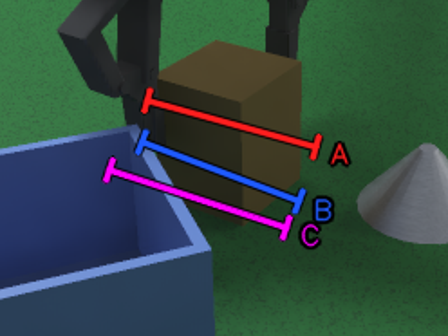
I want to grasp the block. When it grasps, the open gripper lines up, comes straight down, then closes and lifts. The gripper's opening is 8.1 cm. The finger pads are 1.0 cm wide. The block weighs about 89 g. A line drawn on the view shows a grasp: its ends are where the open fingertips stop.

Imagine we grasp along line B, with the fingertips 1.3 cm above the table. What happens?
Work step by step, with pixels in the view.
Open fingertips: (142, 141) and (299, 201)
Way in: clear.
The fingers overlap it by 4.1 cm from their tips.
Width at the pads: 4.2 cm
Once gripped, the pads press on it head-on.
Weight: about 89 g
Center of mass: (229, 129), 1.0 cm horizontally from the middle of where it's gripped
The pads can hold that.
Answer: It's held firmly, and lifts cleanly.
